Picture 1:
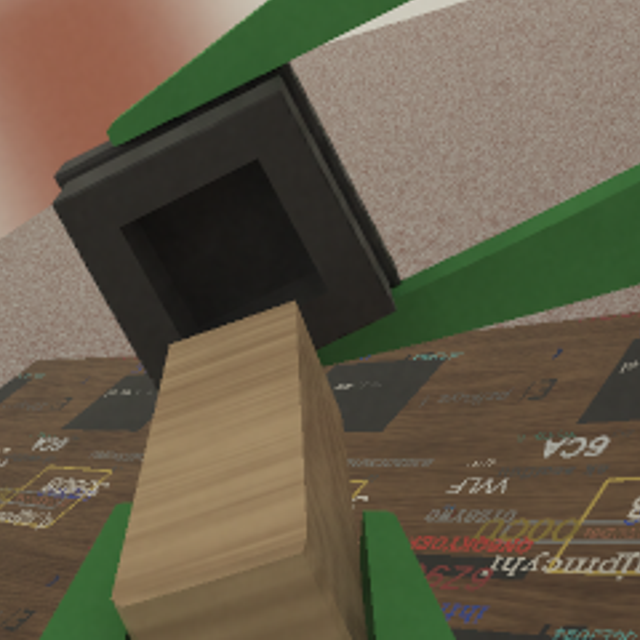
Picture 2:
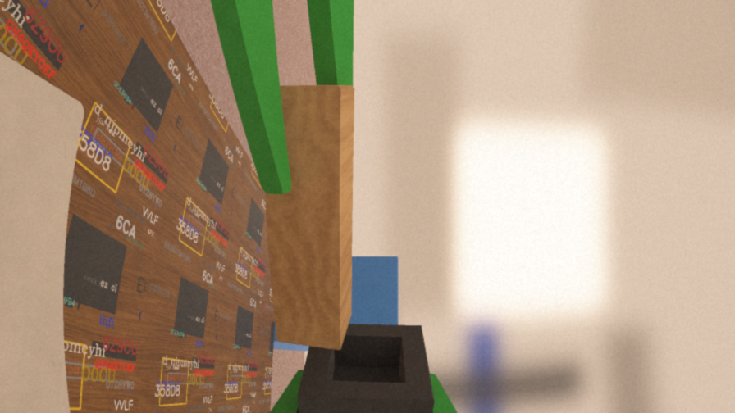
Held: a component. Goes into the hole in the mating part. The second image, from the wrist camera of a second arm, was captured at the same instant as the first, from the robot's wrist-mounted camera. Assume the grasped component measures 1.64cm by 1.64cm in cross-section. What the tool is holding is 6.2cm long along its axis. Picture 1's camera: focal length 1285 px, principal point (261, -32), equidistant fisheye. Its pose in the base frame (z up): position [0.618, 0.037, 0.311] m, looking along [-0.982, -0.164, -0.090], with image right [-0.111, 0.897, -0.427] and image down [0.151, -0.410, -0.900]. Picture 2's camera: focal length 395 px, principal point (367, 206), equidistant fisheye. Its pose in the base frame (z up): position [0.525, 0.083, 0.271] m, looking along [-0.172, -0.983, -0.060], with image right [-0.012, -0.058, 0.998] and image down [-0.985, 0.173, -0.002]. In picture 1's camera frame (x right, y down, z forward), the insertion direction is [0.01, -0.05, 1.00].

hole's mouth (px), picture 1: (224, 260)
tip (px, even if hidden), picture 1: (256, 378)
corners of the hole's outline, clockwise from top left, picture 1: (119, 227), (257, 158), (329, 292), (192, 358)
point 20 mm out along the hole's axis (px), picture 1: (217, 310)
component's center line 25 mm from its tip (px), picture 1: (253, 463)
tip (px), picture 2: (316, 329)
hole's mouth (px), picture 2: (367, 357)
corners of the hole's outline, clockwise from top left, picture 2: (333, 334), (401, 336), (406, 382), (326, 380)
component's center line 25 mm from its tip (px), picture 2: (312, 243)
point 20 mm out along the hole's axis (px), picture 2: (369, 294)
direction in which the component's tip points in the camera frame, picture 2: [-0.02, 0.95, 0.30]
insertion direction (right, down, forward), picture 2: [-0.02, 0.95, 0.30]
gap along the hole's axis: 6.9 mm
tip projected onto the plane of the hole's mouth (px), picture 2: (317, 349)
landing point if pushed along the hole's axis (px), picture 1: (257, 359)

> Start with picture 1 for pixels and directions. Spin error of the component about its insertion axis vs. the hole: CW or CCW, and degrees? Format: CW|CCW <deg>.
CW 6

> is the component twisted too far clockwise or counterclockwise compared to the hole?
clockwise

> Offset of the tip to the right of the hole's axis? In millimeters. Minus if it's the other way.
5.1

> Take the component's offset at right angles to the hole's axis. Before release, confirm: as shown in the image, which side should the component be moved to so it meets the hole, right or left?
Left

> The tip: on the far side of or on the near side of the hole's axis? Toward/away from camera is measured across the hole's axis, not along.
far side

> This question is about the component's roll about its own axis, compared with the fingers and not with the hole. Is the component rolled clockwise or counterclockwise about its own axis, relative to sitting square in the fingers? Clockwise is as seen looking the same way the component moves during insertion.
counterclockwise
